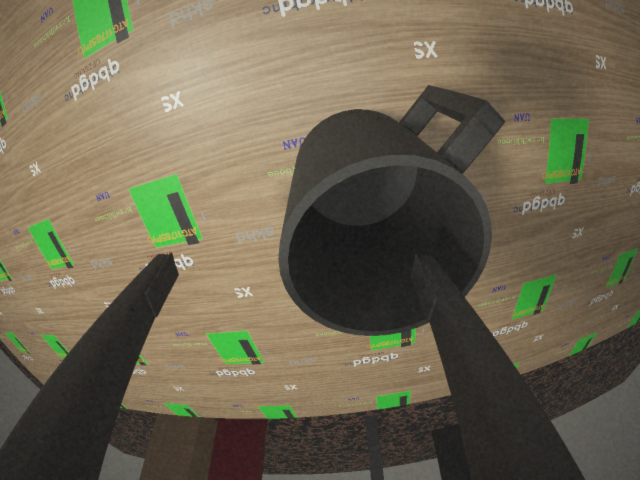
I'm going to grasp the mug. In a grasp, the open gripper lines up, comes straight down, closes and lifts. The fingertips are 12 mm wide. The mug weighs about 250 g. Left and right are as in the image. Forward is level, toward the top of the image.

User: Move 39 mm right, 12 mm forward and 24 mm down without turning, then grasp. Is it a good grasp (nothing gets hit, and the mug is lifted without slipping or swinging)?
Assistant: Yes.

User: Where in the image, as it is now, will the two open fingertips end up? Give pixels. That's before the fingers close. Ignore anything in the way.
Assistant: (269, 211) and (477, 214)
